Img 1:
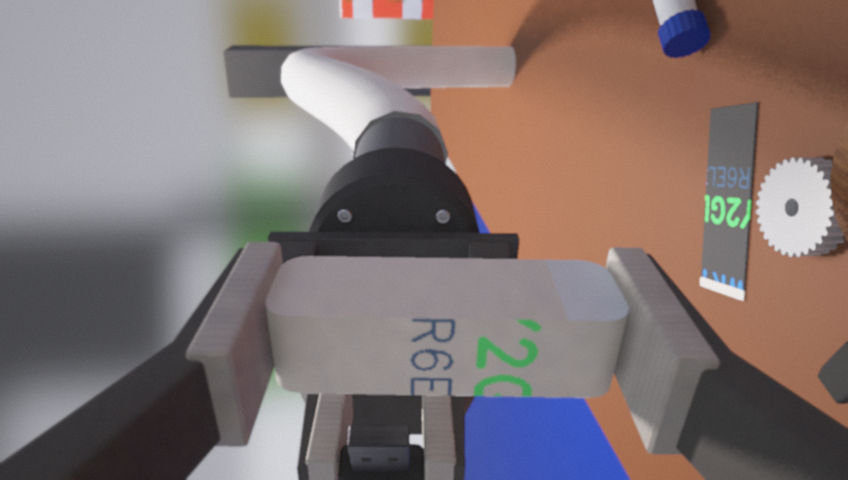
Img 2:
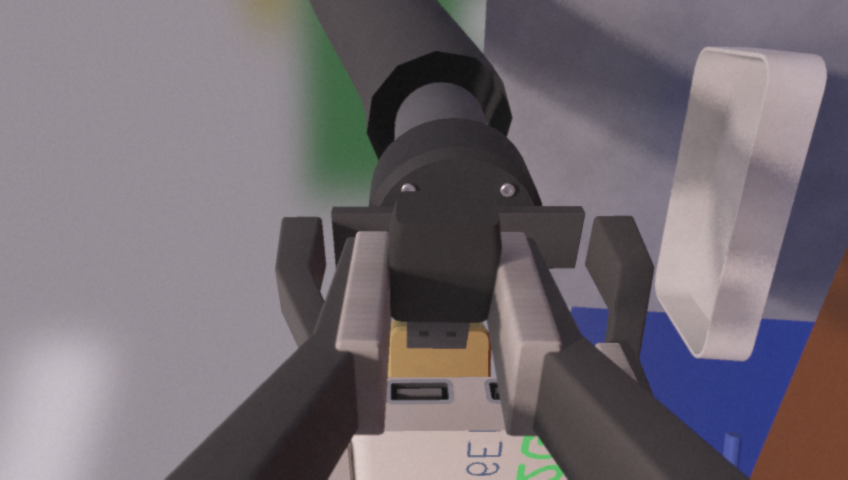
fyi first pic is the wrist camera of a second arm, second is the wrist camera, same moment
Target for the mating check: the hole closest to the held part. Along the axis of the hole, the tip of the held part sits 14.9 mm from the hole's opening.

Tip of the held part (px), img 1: x=378, y=435
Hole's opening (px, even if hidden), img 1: x=359, y=377
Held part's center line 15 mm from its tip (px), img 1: x=382, y=467
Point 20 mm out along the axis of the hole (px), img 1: x=363, y=453
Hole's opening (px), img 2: x=419, y=391
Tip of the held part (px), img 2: x=436, y=339
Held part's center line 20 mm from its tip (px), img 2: x=441, y=278
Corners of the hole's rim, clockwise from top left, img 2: x=390, y=383, x=447, y=382, x=449, y=400, x=390, y=400
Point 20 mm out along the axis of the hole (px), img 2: x=420, y=319
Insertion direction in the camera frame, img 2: [0.00, 0.85, 0.53]
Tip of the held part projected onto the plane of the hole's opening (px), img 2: x=434, y=392
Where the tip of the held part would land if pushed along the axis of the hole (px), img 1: x=376, y=377

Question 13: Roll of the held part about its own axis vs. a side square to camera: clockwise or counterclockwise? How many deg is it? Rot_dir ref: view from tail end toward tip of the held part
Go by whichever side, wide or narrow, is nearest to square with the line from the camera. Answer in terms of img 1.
8 degrees counterclockwise

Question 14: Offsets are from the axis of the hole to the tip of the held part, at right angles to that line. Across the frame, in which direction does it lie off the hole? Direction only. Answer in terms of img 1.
right

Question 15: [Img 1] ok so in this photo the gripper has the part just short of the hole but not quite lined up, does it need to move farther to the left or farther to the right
farther to the left

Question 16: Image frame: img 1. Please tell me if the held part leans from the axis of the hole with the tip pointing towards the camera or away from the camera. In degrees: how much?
16 degrees towards

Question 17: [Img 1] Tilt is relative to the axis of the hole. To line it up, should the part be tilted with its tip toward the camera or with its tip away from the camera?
Tilt it 16° with its tip away from the camera.

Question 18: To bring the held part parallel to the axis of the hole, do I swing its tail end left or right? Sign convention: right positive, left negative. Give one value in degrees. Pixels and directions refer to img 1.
-2

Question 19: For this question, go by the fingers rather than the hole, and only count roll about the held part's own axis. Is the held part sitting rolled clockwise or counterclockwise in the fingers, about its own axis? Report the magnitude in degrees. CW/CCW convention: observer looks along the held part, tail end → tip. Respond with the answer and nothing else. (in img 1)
0 degrees
